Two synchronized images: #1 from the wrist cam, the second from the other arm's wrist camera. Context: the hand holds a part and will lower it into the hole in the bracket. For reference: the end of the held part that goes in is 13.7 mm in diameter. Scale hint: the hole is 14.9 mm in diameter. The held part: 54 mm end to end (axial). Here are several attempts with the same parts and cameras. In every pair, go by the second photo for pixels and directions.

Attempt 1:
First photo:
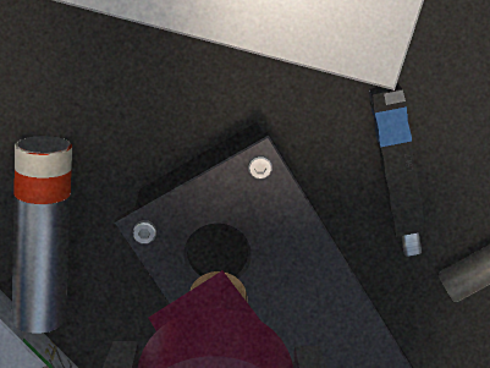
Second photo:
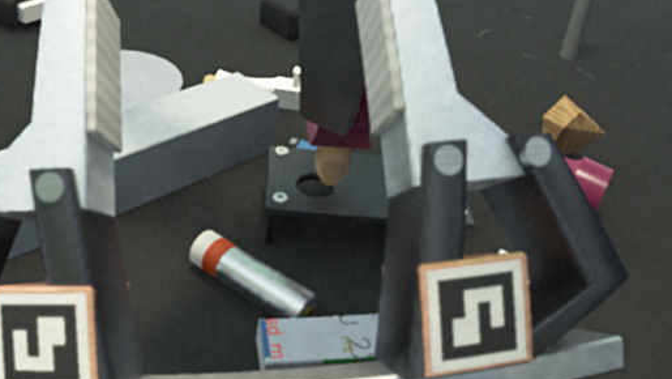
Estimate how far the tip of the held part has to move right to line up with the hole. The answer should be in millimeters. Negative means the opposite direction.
-5.1
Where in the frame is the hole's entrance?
(315, 184)
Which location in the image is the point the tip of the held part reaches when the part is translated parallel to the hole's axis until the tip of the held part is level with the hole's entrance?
(327, 189)

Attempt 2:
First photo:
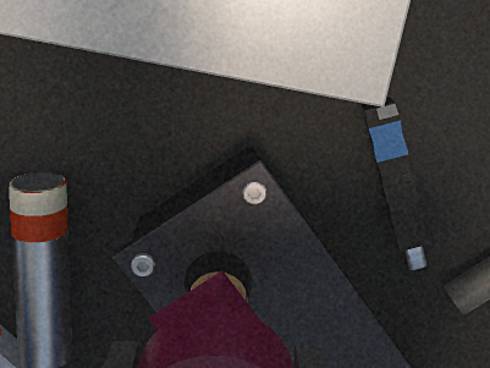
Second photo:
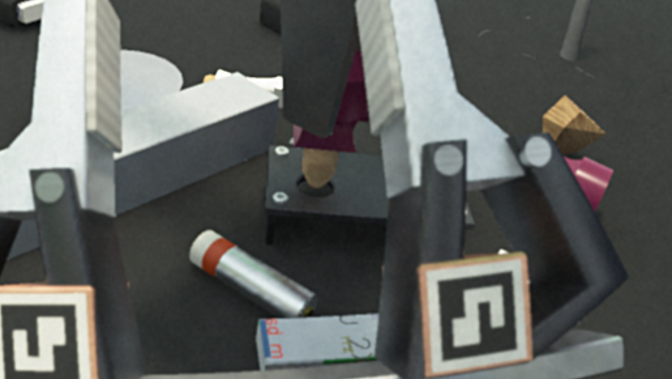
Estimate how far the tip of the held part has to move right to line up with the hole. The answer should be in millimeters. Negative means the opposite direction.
0.0
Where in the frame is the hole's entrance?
(315, 184)
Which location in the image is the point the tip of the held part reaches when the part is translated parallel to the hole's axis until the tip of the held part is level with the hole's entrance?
(315, 184)

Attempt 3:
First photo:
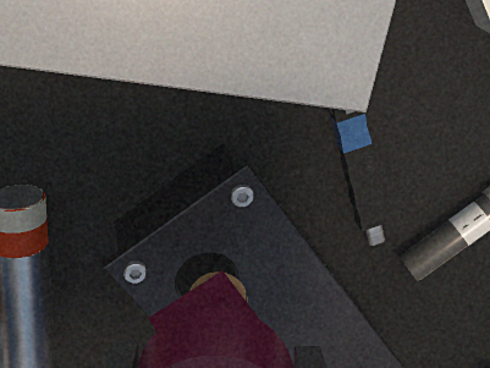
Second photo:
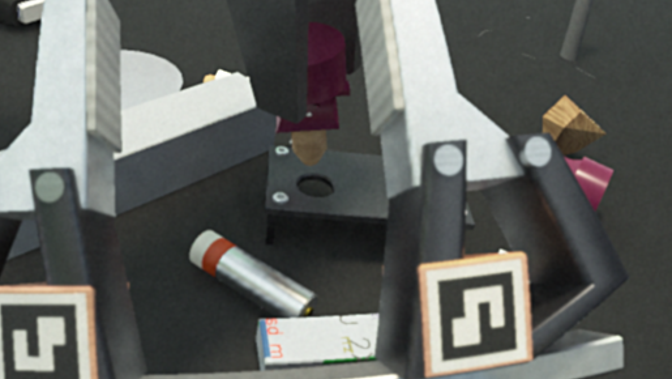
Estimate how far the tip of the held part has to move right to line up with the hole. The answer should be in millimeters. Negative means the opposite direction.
+3.6
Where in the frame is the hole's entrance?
(315, 184)
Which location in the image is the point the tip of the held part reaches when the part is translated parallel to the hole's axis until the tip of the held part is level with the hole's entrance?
(307, 178)

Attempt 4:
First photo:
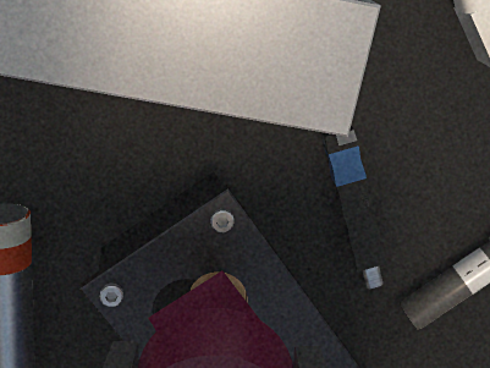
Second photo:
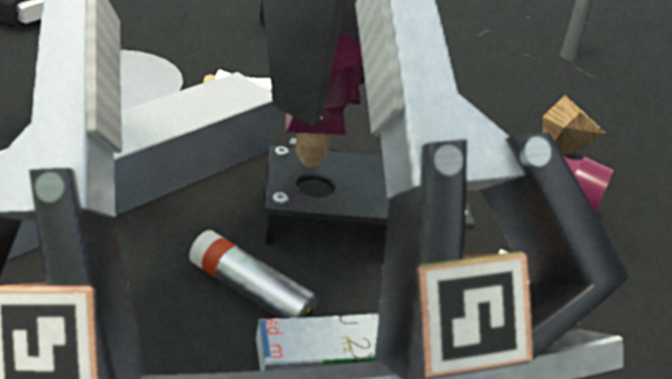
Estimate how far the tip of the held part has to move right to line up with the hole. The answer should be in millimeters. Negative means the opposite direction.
+3.5
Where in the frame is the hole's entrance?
(315, 184)
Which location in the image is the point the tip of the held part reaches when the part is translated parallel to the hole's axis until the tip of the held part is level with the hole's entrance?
(309, 168)

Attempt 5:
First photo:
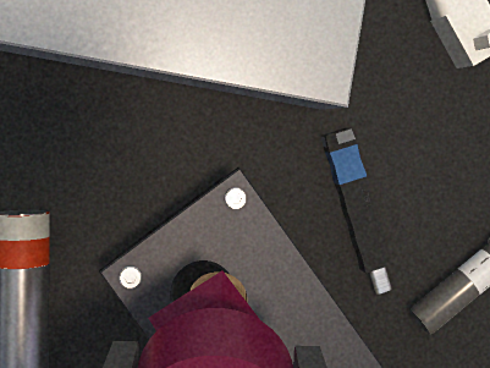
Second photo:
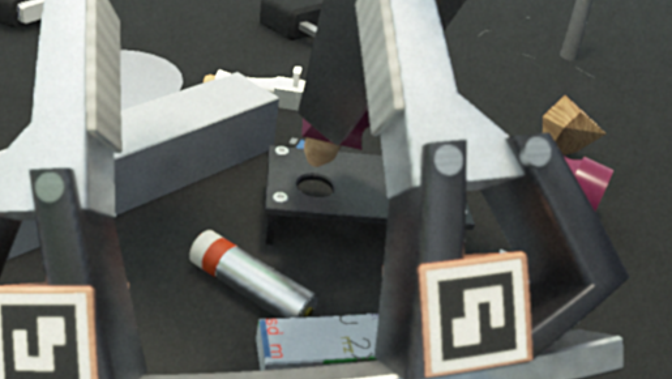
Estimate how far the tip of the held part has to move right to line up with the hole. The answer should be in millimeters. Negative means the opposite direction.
+2.0
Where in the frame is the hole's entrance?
(315, 184)
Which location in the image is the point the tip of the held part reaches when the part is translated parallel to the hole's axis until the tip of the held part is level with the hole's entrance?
(312, 177)
